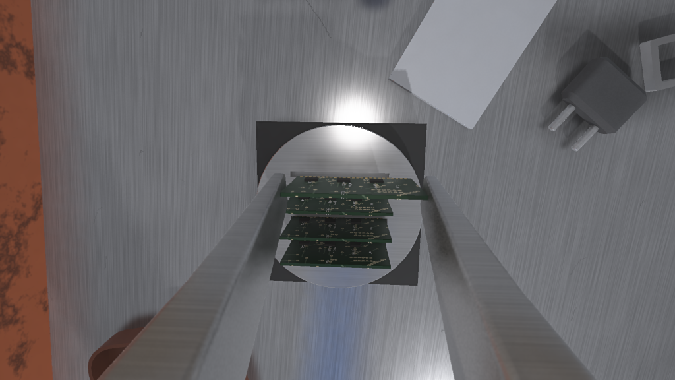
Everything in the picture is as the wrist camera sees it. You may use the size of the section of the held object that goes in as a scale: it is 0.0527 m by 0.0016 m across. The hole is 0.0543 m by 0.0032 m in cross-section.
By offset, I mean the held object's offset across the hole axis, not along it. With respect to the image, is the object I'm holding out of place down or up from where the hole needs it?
up
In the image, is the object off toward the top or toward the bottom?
Top
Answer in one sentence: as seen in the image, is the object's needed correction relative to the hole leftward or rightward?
Its needed correction is leftward.
